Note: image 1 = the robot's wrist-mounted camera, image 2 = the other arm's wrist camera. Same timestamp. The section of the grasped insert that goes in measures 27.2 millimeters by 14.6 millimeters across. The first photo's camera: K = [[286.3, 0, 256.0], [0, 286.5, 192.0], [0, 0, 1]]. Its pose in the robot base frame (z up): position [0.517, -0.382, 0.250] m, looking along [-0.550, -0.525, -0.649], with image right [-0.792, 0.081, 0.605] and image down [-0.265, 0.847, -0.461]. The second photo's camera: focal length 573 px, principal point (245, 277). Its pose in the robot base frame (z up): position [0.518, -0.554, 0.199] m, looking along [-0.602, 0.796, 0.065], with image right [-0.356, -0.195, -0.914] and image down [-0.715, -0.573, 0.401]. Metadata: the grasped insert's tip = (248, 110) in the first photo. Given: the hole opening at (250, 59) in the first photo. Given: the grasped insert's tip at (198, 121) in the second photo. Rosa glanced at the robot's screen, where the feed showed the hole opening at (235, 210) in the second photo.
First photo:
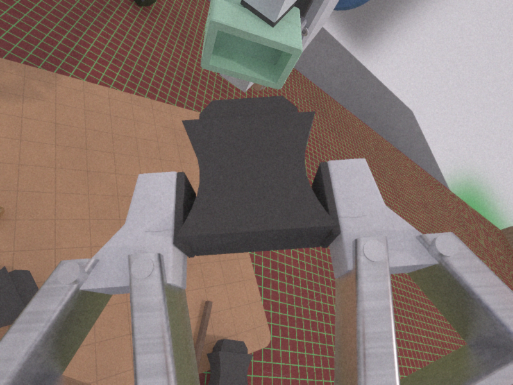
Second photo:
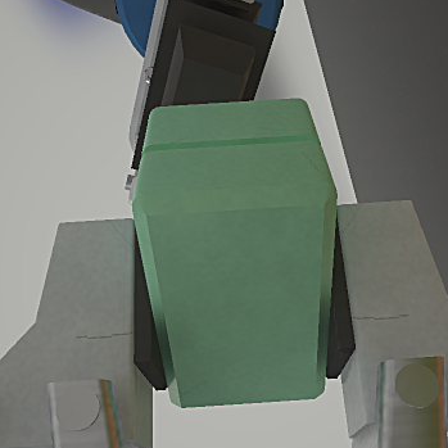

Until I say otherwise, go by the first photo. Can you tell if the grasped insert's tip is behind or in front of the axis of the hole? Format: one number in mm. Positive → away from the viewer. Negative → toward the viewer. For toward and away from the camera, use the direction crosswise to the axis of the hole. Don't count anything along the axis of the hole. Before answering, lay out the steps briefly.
The first photo: tip at (248, 110), hole at (250, 59)
The second photo: tip at (198, 121), hole at (235, 210)
Let g be the gap along the axis, d the offset away from the first photo's camera, and s the offset to the right in the first photo
s ≈ 0.0 mm
In the first photo it looks 14.3 mm out along the axis: 0.65 g + 0.76 d = 14.3
In the second photo it looks -5.7 mm across the axis (right is positive): 0.96 d - 0.28 s = -5.7
Solving: g = 28.9 mm, d = -5.9 mm
Final answer: -5.9

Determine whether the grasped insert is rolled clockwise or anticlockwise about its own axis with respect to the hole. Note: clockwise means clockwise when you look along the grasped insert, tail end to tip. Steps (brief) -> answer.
Across its tip, its midline runs from (215, 112) to (281, 108)
Matched to the hole, that would run from (215, 104) to (278, 115)
So it's rolled about 21° anticlockwise
Final answer: Anticlockwise

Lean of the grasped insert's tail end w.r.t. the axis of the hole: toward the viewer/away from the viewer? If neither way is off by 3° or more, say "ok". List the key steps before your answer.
Tip at (248, 110)
30 mm back along its center line: (254, 200)
If it were straight, that would be at (245, 200)
The difference has a component of 0.4 px away from the viewer
At about 1.48 px/mm, that's 0.4 / 1.48 = 0.3 mm
Its tail end leans asin(0.3 / 30) = 1° that way, so its tip points toward the viewer
Final answer: ok
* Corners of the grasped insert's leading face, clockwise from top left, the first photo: (212, 100), (282, 95), (280, 119), (217, 123)
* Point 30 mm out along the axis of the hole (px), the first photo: (247, 125)
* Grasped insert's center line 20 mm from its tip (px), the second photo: (199, 89)
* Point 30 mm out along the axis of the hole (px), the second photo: (229, 125)
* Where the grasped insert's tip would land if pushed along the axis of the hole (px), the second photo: (196, 203)
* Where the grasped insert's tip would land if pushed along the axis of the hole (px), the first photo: (250, 45)

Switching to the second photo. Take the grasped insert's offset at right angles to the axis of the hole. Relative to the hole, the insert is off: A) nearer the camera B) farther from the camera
A

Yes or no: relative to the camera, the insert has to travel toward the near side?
No
